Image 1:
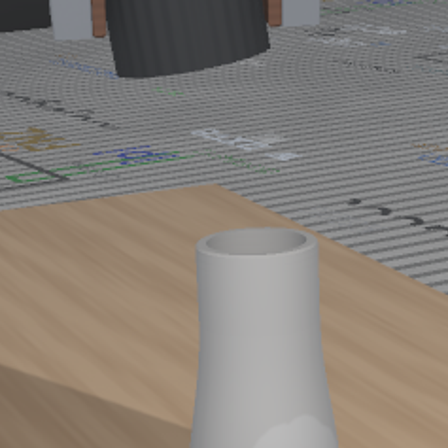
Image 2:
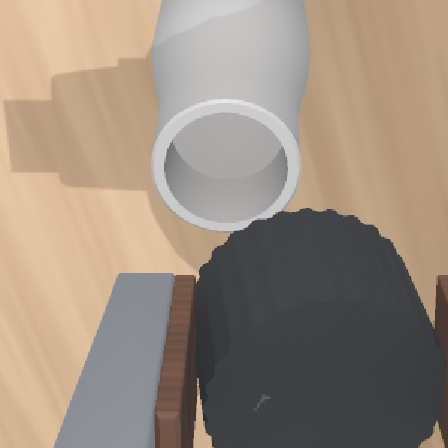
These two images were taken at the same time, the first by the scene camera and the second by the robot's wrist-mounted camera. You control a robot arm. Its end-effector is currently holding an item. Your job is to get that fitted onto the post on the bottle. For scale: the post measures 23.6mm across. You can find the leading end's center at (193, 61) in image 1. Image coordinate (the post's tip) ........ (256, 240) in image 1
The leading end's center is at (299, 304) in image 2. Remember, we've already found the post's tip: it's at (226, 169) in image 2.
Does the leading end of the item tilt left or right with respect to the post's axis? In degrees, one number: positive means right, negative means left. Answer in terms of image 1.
8

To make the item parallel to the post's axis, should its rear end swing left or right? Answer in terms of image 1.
right

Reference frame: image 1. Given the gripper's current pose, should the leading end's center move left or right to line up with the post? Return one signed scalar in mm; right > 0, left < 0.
10

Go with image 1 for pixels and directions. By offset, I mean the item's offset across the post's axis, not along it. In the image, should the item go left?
No

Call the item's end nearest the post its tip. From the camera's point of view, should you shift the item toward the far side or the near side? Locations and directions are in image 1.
The near side
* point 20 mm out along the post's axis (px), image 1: (252, 137)
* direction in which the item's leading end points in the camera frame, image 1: [0.18, 0.93, 0.32]
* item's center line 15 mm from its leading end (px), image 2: (320, 377)
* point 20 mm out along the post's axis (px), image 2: (223, 234)
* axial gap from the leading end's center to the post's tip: 35 mm
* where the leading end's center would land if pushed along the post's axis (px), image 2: (291, 180)
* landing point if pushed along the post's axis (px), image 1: (202, 242)

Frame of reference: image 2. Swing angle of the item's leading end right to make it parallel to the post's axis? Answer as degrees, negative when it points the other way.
8
